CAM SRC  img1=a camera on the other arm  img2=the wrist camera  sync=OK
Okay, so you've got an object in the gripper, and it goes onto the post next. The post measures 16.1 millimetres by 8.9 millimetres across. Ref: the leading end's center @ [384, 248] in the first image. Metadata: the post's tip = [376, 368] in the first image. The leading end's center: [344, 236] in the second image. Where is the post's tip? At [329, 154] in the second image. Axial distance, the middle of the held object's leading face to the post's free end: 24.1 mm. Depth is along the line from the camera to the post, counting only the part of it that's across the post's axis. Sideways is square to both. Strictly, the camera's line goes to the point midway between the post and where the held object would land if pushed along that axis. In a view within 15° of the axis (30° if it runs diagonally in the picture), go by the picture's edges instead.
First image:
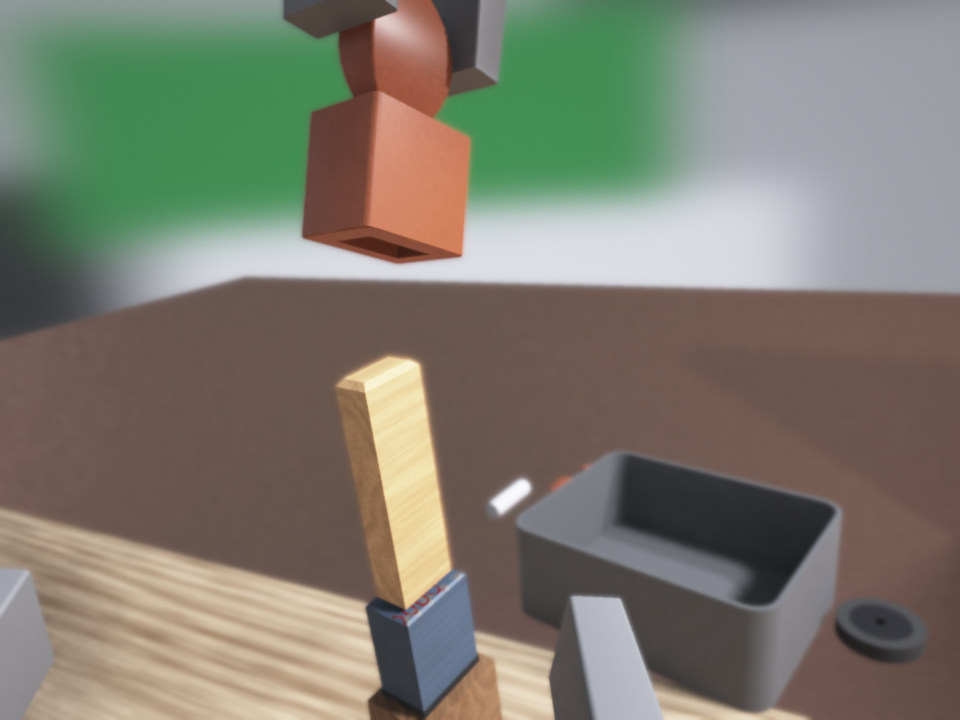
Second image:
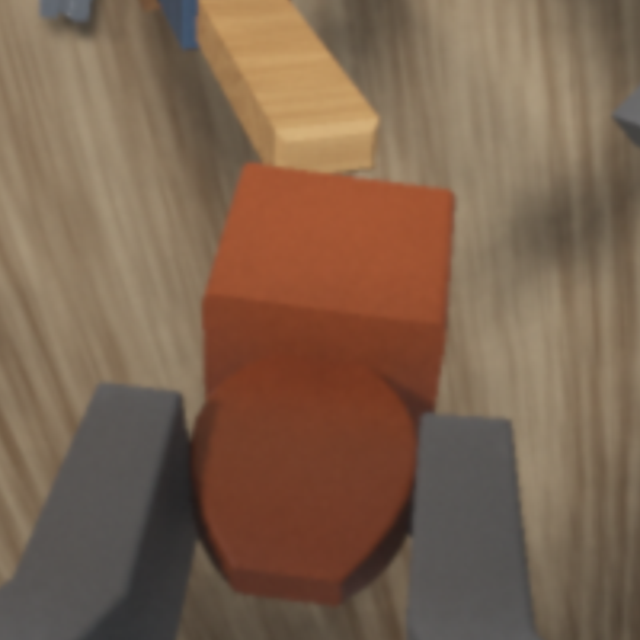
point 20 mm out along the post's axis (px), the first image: [360, 275]
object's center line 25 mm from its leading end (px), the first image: [392, 126]
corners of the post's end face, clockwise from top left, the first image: [343, 378], [388, 356], [408, 359], [364, 382]
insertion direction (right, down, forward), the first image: [0.11, 0.93, 0.36]
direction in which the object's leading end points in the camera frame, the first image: [-0.06, 1.00, -0.05]
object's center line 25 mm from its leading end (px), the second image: [320, 373]
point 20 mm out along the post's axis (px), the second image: [376, 224]
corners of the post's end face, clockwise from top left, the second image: [287, 141], [372, 131], [370, 167], [286, 178]
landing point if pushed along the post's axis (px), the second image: [290, 149]
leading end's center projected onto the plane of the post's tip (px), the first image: [402, 360]

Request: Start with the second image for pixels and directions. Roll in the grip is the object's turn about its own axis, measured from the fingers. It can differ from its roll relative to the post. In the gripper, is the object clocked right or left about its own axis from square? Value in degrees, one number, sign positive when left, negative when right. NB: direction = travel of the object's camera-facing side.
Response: -4

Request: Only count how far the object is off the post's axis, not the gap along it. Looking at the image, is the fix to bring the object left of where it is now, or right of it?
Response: The fix is to bring it right.

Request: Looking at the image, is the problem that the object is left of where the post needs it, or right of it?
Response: It's left of it.

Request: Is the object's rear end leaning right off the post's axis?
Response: no

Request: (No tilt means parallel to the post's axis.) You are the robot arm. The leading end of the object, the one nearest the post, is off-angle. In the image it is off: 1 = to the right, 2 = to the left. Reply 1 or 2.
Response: 1

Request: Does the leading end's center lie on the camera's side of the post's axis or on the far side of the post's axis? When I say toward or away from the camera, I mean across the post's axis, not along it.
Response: camera's side

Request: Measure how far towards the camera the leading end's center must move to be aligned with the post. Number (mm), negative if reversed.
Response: -4

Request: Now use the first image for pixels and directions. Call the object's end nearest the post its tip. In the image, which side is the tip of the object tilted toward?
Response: Left

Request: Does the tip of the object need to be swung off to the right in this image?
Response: Yes.
